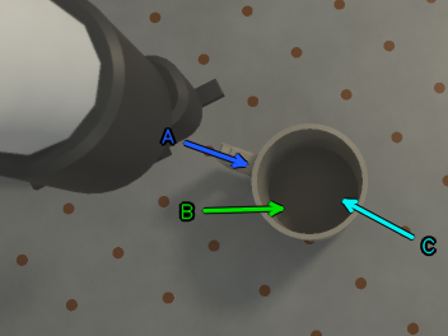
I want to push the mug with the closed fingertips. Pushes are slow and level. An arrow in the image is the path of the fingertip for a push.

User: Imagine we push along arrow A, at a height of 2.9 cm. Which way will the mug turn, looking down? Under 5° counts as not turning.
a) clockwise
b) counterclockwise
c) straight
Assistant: c
